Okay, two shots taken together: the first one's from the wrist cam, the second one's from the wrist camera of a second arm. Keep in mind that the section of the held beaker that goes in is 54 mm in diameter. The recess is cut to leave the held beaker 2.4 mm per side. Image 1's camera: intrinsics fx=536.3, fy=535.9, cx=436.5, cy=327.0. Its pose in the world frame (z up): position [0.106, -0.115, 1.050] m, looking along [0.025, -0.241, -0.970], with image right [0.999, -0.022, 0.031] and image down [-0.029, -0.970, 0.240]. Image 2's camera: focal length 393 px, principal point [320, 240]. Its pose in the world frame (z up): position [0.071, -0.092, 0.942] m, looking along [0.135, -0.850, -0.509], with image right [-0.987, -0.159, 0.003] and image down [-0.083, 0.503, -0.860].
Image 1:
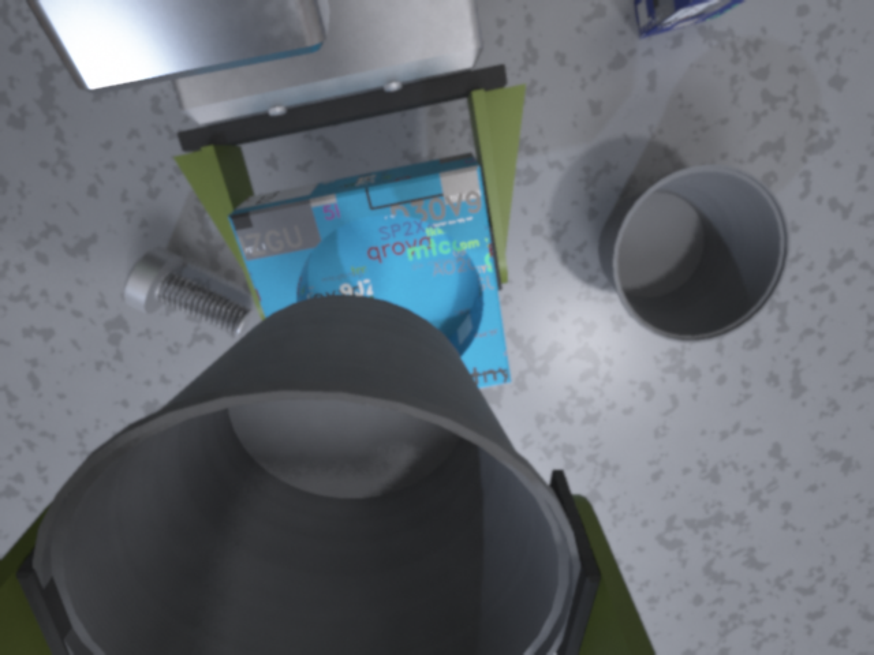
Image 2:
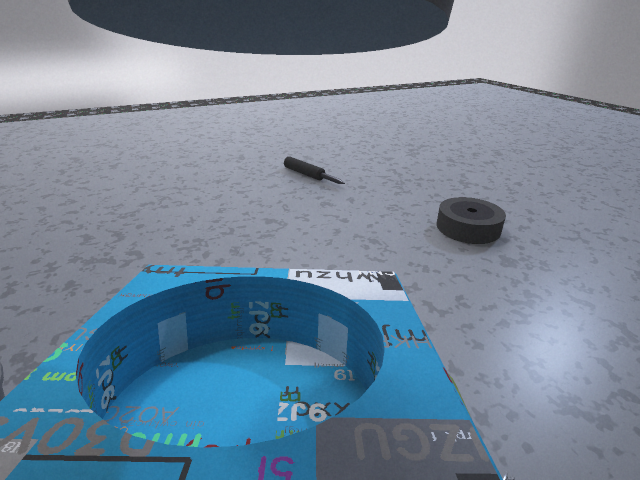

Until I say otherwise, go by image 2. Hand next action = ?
Shift the held beaker 5.8 mm to the left and 3.5 mm away from the viewer. Then guide it straight in.
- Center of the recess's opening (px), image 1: [390, 306]
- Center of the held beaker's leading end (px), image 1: [350, 406]
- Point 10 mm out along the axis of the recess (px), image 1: [389, 320]
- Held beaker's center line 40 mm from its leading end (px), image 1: [327, 557]
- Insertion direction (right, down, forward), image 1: [-0.04, -0.45, 0.89]
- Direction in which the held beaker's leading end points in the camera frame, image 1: [-0.06, -0.45, 0.89]
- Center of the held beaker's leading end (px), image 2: [269, 29]
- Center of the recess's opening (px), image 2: [241, 332]
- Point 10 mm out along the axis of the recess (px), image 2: [240, 288]
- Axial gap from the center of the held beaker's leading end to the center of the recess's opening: 56.0 mm
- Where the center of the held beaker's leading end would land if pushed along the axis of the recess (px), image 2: [270, 340]
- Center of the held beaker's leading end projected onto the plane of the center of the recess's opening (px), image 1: [369, 302]
